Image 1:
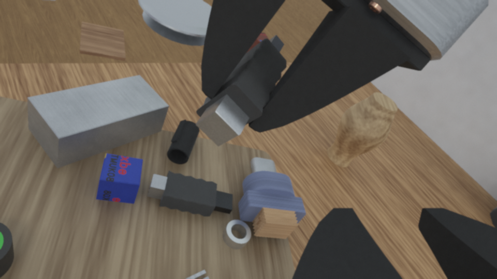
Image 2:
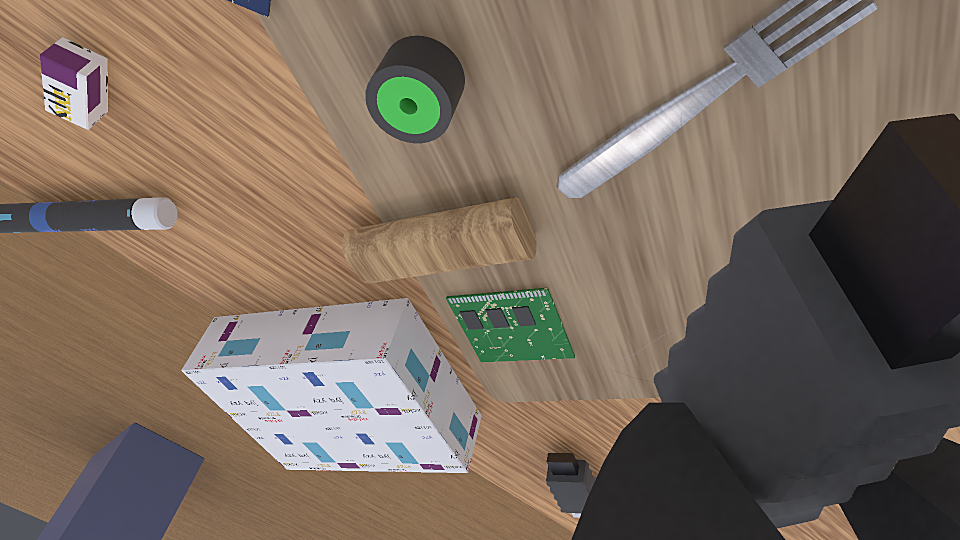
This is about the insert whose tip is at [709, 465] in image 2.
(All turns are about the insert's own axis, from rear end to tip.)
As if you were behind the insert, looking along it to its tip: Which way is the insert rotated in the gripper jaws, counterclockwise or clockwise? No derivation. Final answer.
Counterclockwise
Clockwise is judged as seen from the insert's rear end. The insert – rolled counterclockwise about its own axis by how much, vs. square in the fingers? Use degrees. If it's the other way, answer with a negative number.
11.6
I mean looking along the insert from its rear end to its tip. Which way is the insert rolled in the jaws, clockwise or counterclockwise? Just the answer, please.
Counterclockwise
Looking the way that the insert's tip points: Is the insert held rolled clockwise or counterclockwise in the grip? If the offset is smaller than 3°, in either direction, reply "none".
Counterclockwise
